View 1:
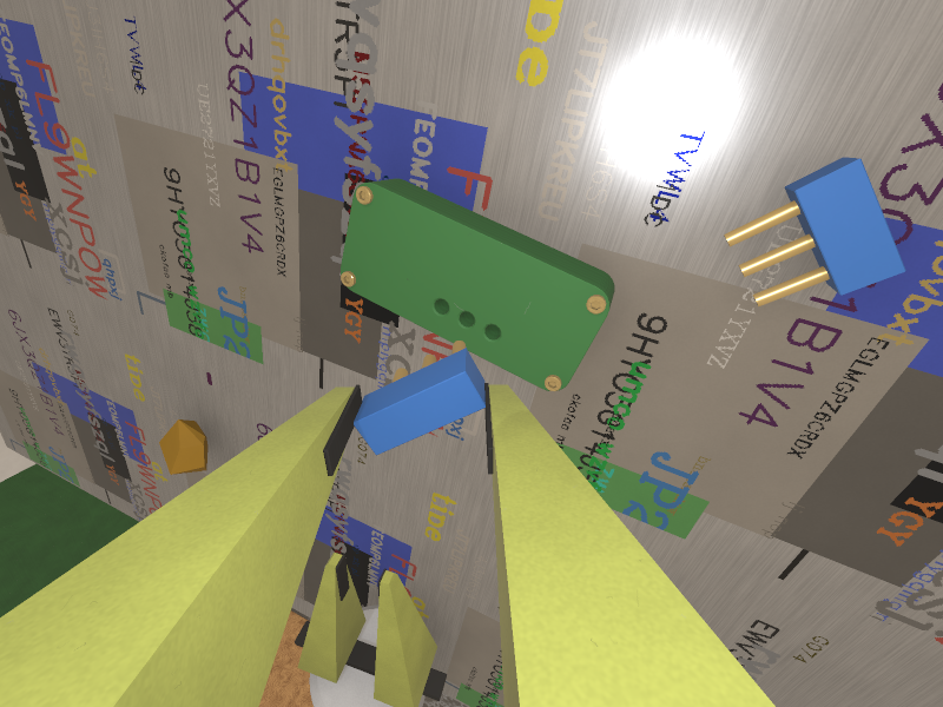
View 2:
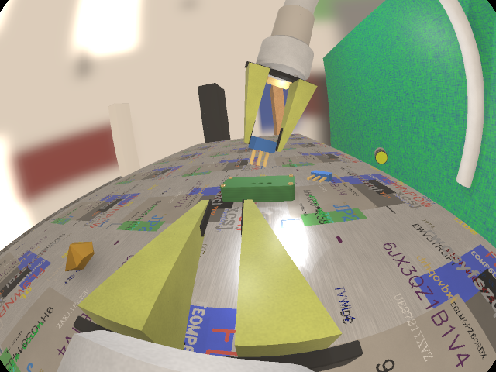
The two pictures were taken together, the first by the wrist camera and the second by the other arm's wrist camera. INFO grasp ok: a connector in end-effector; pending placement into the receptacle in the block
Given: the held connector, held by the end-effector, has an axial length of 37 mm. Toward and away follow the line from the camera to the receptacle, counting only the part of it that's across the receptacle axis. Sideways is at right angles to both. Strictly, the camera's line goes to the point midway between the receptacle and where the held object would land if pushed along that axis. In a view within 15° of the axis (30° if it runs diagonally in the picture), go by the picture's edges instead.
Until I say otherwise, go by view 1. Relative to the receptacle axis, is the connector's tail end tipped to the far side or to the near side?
near side

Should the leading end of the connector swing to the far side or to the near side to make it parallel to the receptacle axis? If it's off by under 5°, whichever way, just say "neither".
near side

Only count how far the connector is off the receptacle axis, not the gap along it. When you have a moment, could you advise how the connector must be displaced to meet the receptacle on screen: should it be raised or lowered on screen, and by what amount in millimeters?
Raised, 1.6 mm

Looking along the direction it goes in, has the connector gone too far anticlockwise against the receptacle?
Yes

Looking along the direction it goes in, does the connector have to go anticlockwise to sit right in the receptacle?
No

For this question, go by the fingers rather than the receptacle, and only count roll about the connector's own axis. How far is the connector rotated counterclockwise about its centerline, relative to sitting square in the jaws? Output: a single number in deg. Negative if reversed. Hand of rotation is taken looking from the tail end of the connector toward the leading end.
26

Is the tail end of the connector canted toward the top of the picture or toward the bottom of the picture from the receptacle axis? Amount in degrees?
down, 14°

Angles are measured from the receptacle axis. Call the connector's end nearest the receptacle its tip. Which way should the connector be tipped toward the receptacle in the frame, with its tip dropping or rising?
dropping

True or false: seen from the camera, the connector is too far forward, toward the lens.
False
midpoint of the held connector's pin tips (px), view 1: [430, 360]
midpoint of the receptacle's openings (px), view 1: [466, 320]
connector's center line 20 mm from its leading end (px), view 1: [424, 386]
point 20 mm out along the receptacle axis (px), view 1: [446, 338]
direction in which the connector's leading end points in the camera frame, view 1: [0.00, -0.42, 0.91]
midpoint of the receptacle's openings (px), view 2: [260, 183]
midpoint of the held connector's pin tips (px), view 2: [257, 165]
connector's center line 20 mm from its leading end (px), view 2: [261, 151]
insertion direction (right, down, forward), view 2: [0.11, 0.94, 0.33]
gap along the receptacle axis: 28.6 mm
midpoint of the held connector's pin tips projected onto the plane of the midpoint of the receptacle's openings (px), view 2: [259, 184]
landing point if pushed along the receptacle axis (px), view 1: [460, 331]

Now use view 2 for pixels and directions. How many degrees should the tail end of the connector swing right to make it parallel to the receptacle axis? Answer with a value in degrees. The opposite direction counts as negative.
-20

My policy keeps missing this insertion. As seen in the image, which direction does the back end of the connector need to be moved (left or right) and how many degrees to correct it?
Left, 20 degrees
